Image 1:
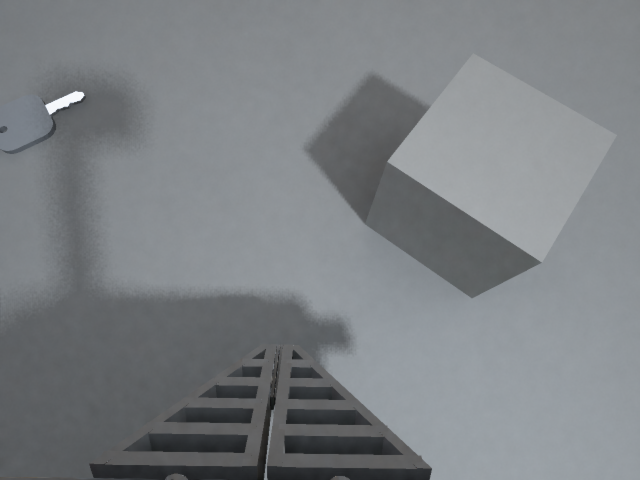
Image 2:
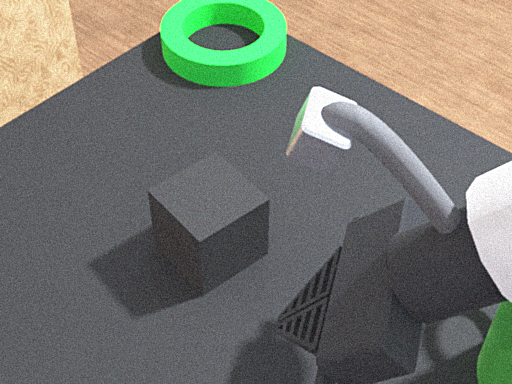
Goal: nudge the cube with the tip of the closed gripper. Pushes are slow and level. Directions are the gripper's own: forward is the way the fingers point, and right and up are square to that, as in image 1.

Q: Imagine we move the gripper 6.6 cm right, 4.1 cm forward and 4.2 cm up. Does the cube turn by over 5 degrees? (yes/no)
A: no

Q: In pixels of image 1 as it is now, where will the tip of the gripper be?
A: (457, 197)
